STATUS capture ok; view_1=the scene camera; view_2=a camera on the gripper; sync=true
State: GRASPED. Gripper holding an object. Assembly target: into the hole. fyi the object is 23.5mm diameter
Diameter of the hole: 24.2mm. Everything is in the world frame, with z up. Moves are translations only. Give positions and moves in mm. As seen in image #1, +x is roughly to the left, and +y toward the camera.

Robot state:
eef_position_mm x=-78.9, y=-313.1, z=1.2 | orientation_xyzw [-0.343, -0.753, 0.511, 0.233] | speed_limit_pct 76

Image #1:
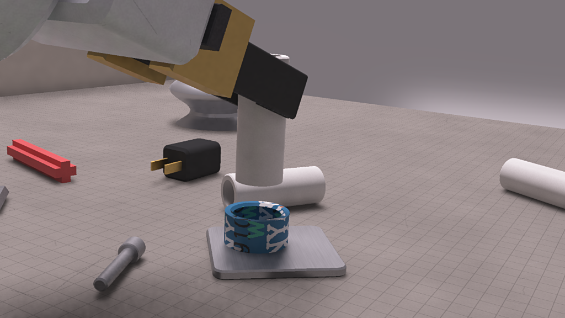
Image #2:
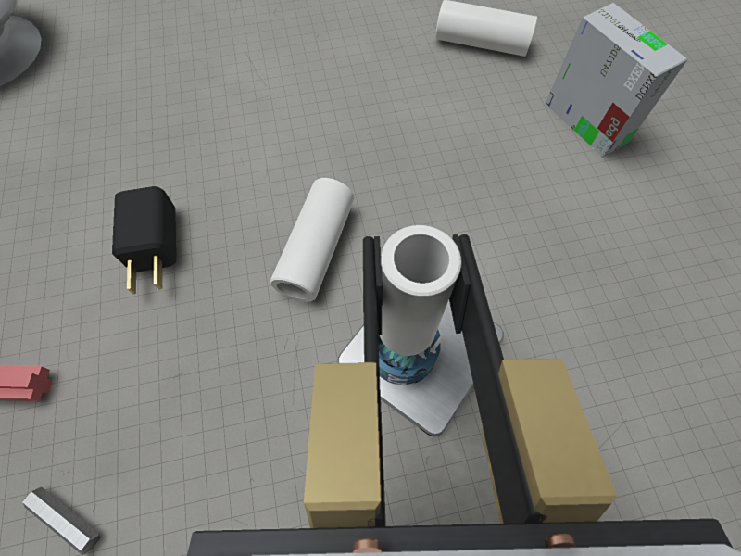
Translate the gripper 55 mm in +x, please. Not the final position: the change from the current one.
x=55.0, y=0.0, z=0.0
